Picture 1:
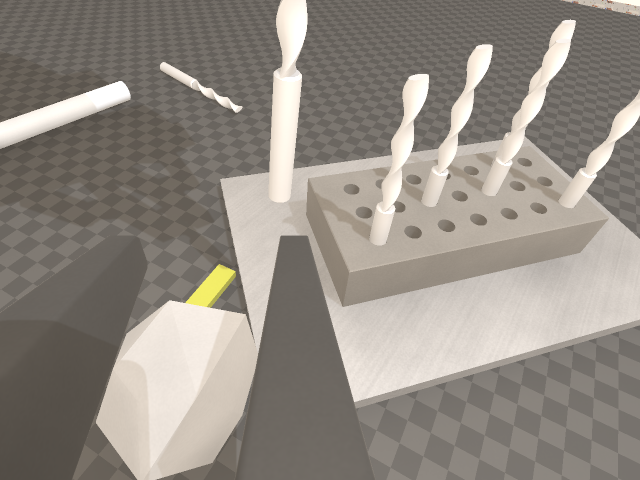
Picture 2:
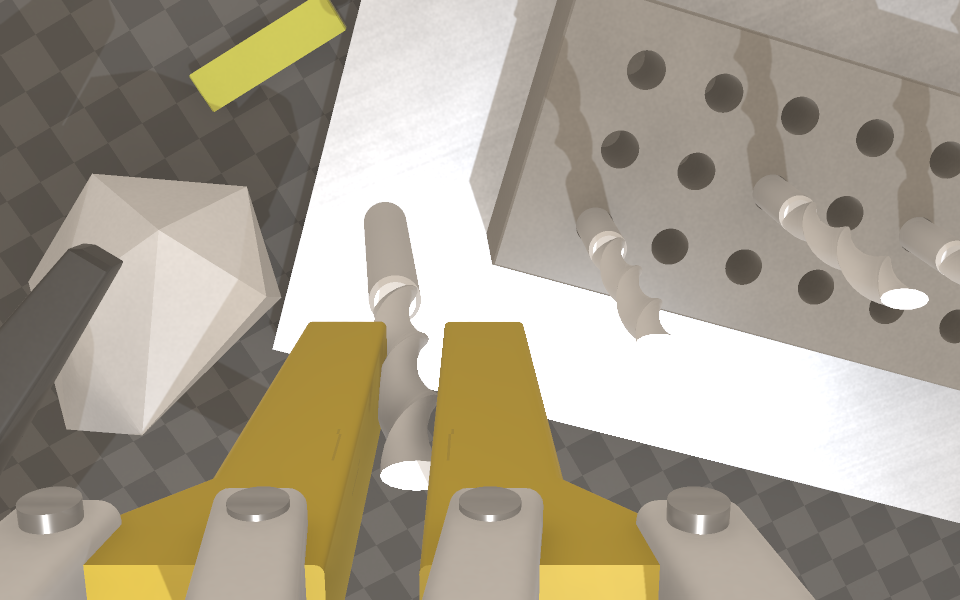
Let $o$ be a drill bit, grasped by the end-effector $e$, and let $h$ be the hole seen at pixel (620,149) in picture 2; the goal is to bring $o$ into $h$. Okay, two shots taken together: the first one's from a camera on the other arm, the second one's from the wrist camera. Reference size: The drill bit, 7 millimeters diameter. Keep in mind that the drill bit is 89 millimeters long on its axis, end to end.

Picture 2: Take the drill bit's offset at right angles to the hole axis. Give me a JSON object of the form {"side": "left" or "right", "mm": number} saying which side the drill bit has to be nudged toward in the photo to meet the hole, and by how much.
{"side": "right", "mm": 44}

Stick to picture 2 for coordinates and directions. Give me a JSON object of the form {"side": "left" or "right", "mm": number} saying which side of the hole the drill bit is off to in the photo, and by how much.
{"side": "left", "mm": 44}

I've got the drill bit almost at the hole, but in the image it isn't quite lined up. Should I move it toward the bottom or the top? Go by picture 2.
top

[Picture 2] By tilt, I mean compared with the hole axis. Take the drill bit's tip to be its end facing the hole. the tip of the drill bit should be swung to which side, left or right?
right
